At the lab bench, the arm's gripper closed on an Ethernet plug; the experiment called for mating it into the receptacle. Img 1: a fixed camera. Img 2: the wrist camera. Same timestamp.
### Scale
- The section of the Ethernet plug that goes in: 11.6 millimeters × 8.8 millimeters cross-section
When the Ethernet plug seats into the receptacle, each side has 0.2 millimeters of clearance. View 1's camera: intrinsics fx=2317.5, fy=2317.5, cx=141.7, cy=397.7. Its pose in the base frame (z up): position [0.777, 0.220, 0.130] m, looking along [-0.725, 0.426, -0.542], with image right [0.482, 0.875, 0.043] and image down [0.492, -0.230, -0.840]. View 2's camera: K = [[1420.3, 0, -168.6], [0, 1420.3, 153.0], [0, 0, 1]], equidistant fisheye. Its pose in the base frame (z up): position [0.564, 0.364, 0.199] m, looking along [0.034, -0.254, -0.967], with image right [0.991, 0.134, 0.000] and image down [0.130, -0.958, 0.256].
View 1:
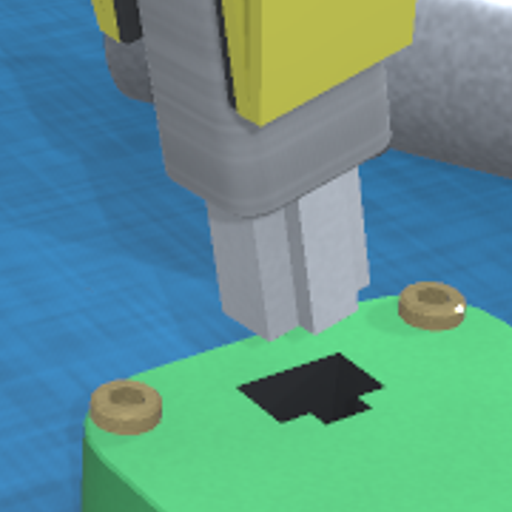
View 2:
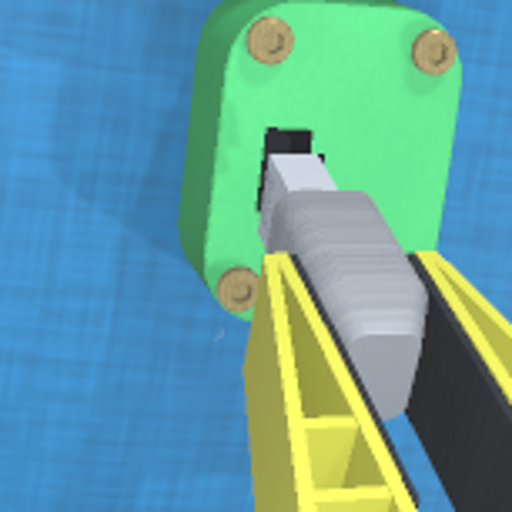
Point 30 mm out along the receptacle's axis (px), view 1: x=340, y=84
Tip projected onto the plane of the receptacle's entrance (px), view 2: x=268, y=175
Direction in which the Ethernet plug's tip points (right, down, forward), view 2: [0.04, -0.45, 0.89]
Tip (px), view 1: x=296, y=300
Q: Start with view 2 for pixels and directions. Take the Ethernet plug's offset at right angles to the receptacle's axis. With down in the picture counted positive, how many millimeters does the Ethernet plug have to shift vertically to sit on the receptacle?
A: -0.7 mm
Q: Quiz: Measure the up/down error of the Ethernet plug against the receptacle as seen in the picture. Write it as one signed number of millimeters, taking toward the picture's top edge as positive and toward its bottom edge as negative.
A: -0.7 mm
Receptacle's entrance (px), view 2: x=284, y=170
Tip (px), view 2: x=286, y=192
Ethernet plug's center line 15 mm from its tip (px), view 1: x=278, y=158
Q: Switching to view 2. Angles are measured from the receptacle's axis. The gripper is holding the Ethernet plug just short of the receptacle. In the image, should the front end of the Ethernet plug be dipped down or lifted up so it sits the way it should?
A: down
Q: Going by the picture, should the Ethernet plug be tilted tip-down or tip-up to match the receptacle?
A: tip-down
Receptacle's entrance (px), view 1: x=310, y=387
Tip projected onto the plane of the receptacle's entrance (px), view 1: x=289, y=378
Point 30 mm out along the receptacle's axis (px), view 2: x=359, y=239
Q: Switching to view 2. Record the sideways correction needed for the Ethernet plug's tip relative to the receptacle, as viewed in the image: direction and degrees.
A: Left, 2°
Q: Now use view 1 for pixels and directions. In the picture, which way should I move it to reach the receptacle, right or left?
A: right
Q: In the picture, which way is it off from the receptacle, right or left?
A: left
